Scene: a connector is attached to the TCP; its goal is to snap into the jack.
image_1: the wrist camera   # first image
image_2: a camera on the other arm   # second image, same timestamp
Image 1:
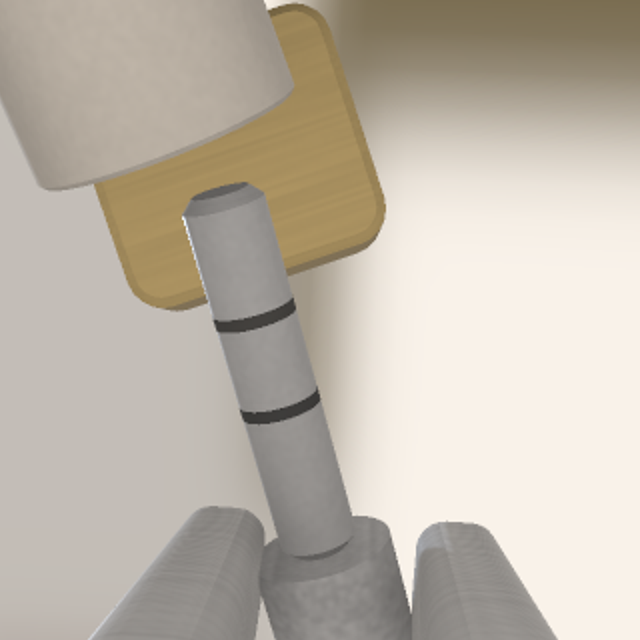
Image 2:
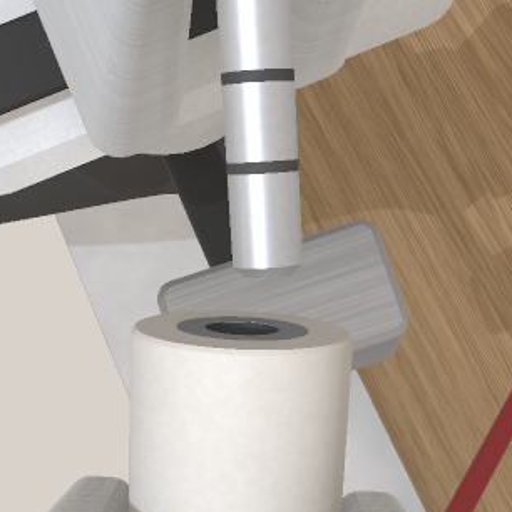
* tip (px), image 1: [219, 191]
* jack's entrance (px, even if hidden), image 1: [167, 138]
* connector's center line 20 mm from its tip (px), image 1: [289, 436]
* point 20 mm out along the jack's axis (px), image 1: [265, 378]
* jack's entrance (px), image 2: [242, 328]
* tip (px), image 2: [268, 275]
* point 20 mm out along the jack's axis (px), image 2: [251, 97]
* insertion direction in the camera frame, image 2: [-0.04, 0.95, 0.30]
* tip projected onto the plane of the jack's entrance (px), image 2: [266, 327]
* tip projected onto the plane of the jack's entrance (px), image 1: [195, 129]

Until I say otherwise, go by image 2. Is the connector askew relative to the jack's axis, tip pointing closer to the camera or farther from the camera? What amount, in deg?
1.6° closer

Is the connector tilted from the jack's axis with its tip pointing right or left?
right

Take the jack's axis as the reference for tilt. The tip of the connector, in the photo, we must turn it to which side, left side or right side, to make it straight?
left

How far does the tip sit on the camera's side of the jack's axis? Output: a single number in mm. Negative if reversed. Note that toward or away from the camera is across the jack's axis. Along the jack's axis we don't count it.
-1.2

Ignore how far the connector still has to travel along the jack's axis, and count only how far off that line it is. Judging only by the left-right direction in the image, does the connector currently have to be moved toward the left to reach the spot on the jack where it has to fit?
Yes

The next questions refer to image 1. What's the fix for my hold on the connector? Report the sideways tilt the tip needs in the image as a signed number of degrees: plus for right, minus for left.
-5.9°

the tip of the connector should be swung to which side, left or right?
left

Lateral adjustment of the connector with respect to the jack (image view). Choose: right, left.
Left
